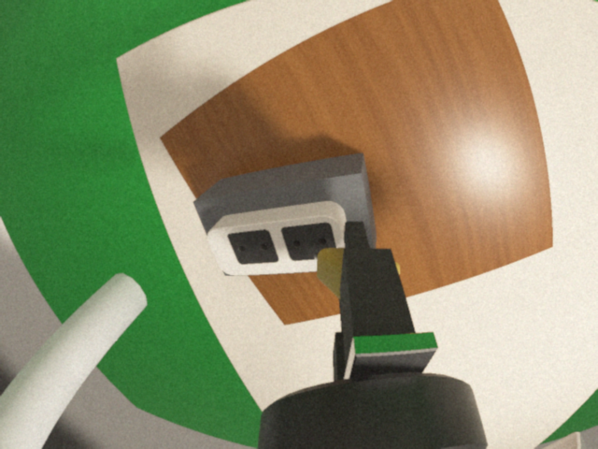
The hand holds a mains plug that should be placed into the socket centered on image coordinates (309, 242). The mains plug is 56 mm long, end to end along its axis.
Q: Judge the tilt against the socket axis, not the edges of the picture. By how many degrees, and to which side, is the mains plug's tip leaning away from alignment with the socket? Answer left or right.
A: 22.5 degrees, left
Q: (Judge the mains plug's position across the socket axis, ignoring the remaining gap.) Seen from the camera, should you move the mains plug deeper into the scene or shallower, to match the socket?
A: Deeper
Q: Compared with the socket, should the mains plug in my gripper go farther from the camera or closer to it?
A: It should go farther from the camera.
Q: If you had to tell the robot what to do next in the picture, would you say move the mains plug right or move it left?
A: I'd say move it left.
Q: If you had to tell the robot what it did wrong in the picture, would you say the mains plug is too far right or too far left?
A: I'd say it's too far right.
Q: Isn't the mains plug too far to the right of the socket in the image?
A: Yes
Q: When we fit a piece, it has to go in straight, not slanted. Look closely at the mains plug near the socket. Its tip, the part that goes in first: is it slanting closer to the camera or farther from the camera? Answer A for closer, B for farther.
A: B
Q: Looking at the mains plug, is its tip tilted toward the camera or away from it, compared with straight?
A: away
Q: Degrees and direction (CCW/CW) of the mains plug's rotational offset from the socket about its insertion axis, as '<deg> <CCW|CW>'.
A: 16.3 CW
